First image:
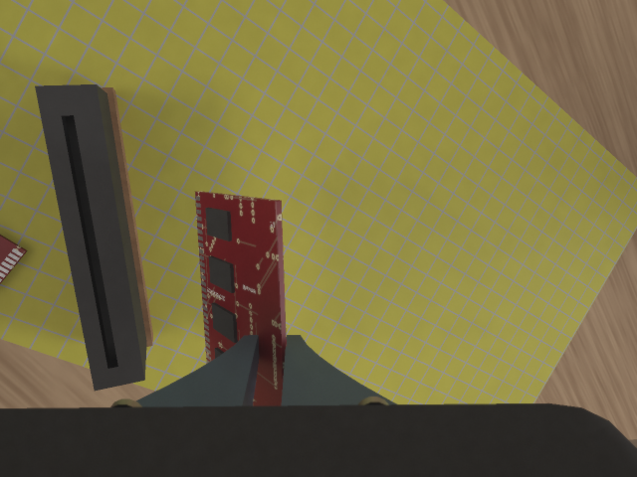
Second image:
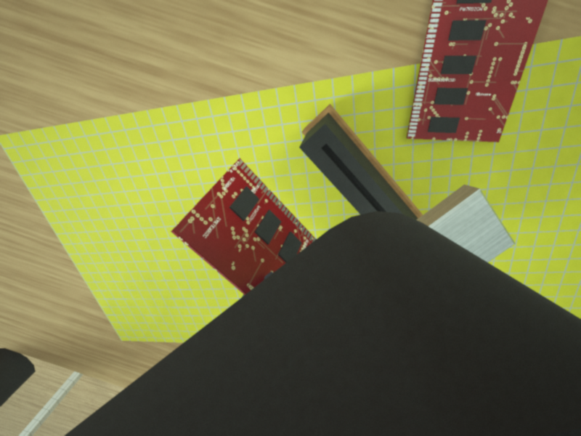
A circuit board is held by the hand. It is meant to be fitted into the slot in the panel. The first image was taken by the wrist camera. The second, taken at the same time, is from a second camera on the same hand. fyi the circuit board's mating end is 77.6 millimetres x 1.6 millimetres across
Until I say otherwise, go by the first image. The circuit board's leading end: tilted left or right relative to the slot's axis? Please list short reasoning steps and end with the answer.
Leading end at (205, 314)
30 mm back along its center line: (250, 344)
If it were straight, that would be at (217, 357)
The difference has a component of 33.6 px right
At about 3.89 px/mm, that's 33.6 / 3.89 = 8.6 mm
Its rear end leans asin(8.6 / 30) = 17° that way, so its leading end points left
Answer: Left
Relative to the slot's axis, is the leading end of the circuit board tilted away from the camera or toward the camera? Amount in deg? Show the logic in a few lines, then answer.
Leading end at (205, 314)
30 mm back along its center line: (250, 344)
If it were straight, that would be at (217, 357)
The difference has a component of 9.6 px toward the camera
At about 3.63 px/mm, that's 9.6 / 3.63 = 2.6 mm
Its rear end leans asin(2.6 / 30) = 5° that way, so its leading end points away from the camera
Answer: 5 degrees away
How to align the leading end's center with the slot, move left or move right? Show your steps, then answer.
Leading end at (205, 314), slot at (91, 250)
Gap along the axis ≈ 10.3 mm
Pushed straight in, it lands at (202, 303)
Its miss has a component of 113.1 px right
Scale that way ≈ 3.32 px/mm
Offset = 113.1 / 3.32 = 34.1 mm
Answer: Left
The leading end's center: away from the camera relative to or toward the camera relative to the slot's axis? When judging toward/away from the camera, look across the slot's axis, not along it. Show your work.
The first image: leading end at (205, 314), slot at (91, 250)
The second image: leading end at (296, 219), slot at (378, 207)
Let g be the gap along the axis, d the offset away from the first image's camera, and s the offset to the right in the first image
s ≈ 34.0 mm
In the first image it looks 3.6 mm out along the axis: 0.26 g + 0.87 d - 0.41 s = 3.6
In the second image it looks -2.2 mm out along the axis: 0.45 g - 0.86 d + 0.23 s = -2.2
Solving: g = 10.4 mm, d = 17.1 mm
Answer: Away
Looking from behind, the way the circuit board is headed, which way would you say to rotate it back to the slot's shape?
Counterclockwise.
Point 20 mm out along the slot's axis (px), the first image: (81, 267)
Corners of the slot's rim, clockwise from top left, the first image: (61, 116), (73, 116), (118, 365), (107, 367)
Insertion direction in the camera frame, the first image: [-0.32, -0.21, 0.92]
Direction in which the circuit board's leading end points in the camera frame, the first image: [-0.58, -0.13, 0.80]
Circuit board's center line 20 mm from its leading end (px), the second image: (281, 249)
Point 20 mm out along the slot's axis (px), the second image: (382, 228)
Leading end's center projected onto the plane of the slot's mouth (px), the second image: (299, 210)
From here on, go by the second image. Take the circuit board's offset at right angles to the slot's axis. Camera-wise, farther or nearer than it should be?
Farther
